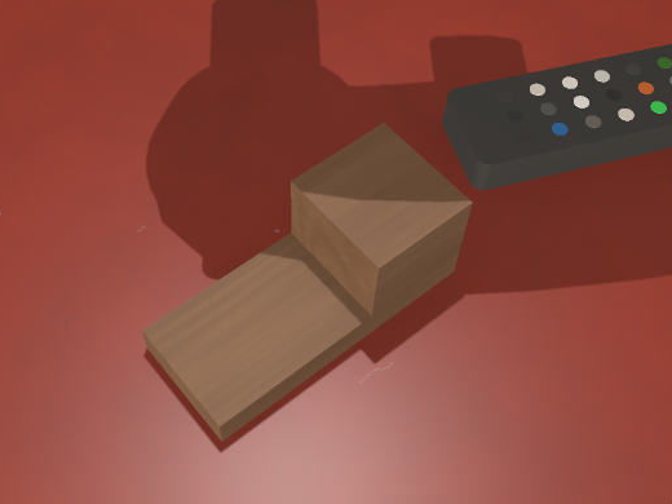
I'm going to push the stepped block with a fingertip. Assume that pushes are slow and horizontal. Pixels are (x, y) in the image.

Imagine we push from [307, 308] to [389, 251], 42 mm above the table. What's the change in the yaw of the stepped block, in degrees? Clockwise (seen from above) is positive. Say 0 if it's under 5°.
-24
